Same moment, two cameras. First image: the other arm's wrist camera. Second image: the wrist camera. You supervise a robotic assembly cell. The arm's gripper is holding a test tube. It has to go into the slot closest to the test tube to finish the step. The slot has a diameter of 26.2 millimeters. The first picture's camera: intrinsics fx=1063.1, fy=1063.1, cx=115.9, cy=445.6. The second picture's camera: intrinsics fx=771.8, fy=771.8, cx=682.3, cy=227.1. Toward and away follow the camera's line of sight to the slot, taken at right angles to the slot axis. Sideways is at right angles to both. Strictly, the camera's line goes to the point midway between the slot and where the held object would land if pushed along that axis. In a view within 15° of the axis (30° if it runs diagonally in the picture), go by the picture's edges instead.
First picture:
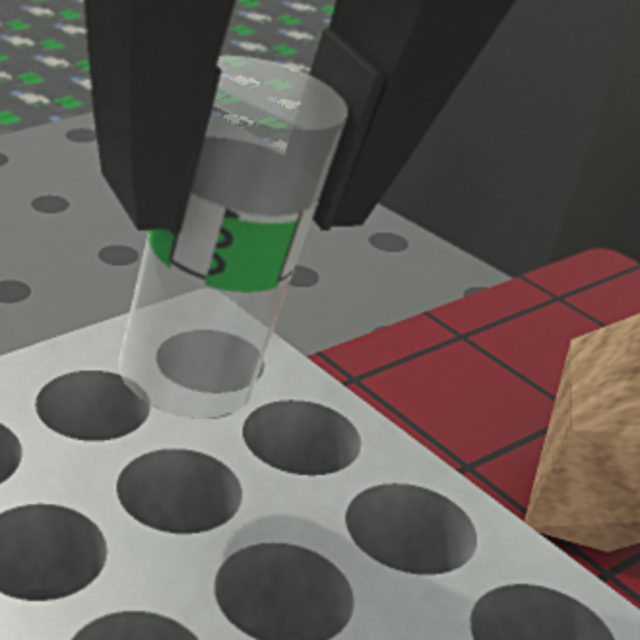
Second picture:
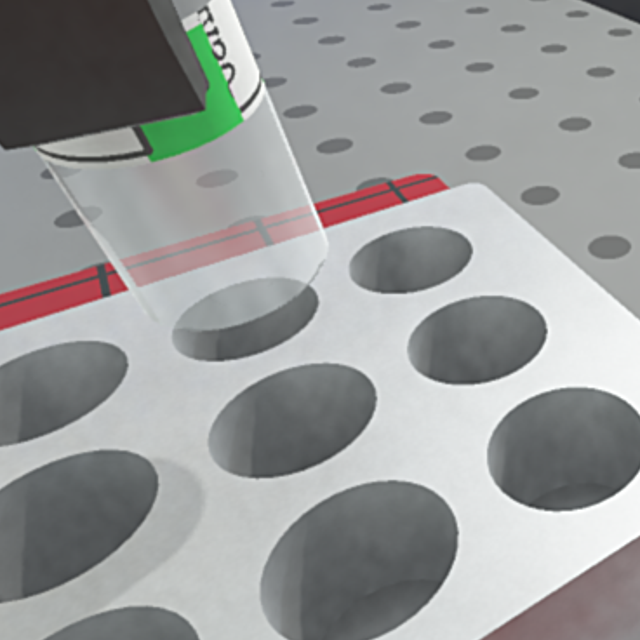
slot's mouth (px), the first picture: (179, 489)
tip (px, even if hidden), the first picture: (184, 378)
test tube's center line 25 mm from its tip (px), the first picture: (216, 266)
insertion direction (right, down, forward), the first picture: [-0.03, 0.76, 0.65]
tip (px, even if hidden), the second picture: (239, 270)
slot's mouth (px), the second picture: (295, 415)
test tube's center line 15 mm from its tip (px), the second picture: (197, 191)
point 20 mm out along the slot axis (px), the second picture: (261, 323)
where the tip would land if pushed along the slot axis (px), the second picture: (290, 411)
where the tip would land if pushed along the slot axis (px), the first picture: (173, 492)

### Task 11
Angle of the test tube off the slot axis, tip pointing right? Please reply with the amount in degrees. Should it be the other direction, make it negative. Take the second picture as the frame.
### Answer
5

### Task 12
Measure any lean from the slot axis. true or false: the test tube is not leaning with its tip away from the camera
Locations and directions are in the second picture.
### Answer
false

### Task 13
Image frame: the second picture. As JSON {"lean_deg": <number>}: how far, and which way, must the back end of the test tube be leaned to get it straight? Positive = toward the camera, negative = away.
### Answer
{"lean_deg": -7}

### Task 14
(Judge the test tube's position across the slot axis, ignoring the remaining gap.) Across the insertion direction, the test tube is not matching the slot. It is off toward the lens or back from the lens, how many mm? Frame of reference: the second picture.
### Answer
Back from the lens, 1.6 mm.

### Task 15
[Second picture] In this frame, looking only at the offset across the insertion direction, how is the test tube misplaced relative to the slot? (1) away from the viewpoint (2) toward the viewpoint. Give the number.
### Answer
1
